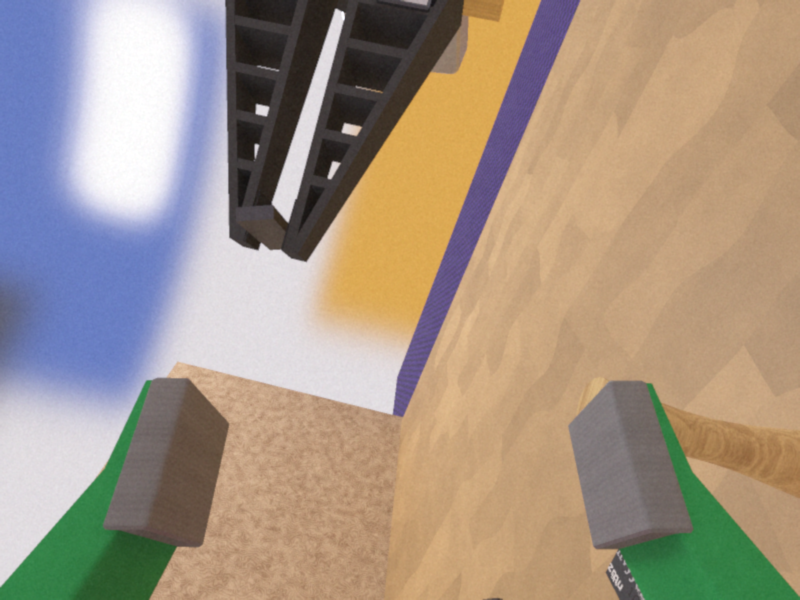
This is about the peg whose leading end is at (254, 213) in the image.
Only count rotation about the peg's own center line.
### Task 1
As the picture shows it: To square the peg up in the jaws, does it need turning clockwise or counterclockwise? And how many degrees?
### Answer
clockwise, 17.7°
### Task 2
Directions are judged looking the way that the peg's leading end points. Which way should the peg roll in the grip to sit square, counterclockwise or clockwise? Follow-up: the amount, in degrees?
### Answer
counterclockwise, 17.7°
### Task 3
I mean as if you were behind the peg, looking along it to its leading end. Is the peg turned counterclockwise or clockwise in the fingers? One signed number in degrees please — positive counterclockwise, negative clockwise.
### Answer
-17.7
